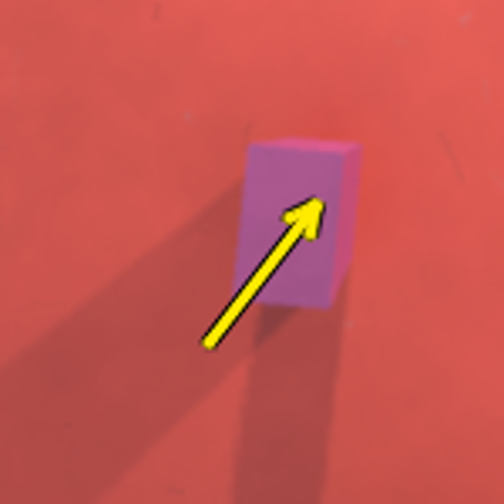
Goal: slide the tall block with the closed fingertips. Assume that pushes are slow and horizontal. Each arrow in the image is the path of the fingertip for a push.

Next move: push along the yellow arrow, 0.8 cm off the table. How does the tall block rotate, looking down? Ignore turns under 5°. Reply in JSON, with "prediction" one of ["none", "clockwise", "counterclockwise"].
{"prediction": "none"}
